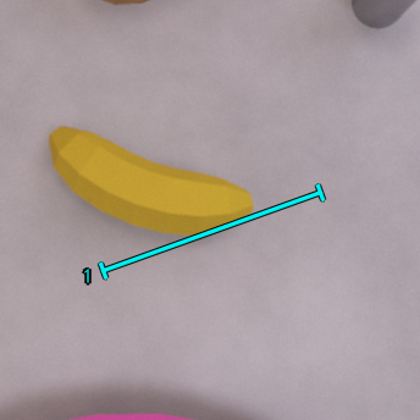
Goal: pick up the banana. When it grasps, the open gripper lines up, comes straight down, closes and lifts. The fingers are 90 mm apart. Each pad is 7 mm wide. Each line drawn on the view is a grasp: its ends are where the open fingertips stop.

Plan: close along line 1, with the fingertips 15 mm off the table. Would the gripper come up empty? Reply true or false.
true
